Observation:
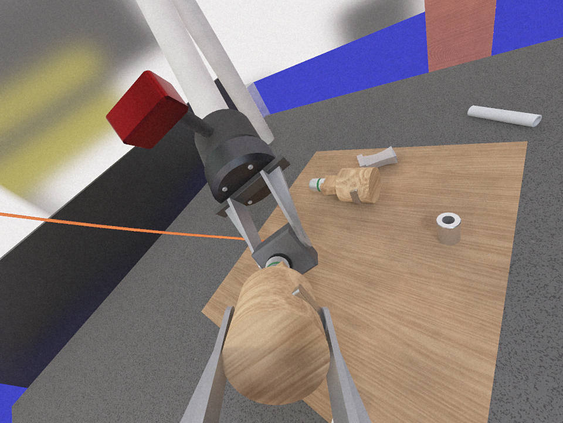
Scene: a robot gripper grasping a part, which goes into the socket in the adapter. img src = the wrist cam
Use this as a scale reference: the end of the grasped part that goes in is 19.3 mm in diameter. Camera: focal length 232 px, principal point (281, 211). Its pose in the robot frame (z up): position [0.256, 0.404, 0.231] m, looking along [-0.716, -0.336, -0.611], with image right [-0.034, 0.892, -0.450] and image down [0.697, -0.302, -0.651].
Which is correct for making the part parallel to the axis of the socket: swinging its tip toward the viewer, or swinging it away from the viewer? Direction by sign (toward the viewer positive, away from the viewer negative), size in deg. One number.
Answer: +5.1

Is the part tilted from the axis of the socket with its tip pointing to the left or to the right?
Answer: Left

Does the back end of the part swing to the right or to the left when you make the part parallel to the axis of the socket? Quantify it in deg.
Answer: Left, 6.9°

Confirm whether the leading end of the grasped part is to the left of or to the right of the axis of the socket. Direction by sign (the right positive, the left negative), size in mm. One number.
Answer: -1.8

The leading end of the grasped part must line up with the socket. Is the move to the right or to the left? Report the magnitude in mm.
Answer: Right, 1.8 mm

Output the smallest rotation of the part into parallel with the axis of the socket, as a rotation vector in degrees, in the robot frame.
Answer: [4, 0, -7]

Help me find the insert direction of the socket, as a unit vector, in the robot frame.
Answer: [-0.85, -0.14, -0.50]

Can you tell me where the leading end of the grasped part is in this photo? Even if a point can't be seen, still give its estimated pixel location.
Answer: (277, 266)

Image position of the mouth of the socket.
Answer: (279, 265)

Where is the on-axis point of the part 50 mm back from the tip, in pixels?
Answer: (277, 300)

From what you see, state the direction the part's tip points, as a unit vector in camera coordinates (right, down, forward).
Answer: [-0.01, -0.18, 0.98]

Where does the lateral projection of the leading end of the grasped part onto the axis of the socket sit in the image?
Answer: (279, 266)

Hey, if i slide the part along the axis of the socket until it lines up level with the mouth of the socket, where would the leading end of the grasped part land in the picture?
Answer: (277, 265)
